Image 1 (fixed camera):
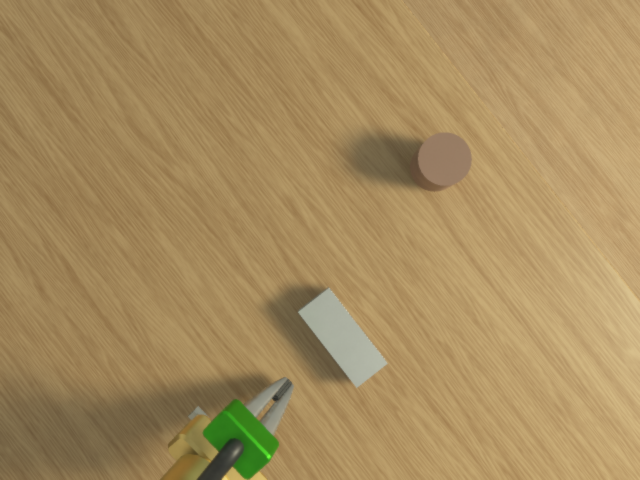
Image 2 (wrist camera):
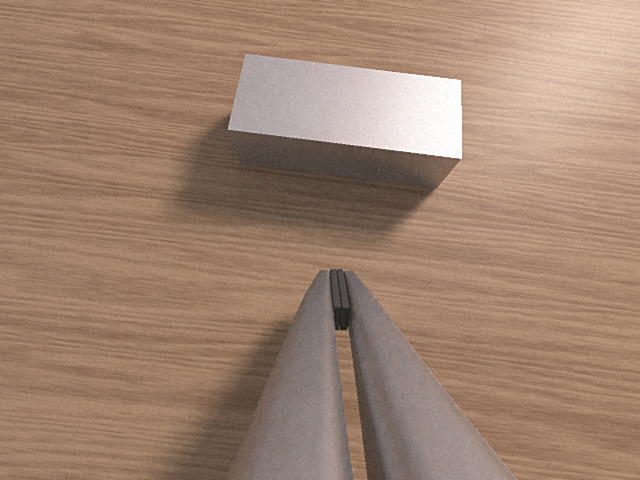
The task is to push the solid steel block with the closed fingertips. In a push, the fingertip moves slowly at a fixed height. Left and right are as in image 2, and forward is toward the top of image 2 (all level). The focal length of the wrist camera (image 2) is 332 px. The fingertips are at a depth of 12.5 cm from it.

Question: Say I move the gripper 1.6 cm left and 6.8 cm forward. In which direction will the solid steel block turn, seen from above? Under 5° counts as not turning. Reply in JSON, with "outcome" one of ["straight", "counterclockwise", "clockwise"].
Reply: {"outcome": "clockwise"}
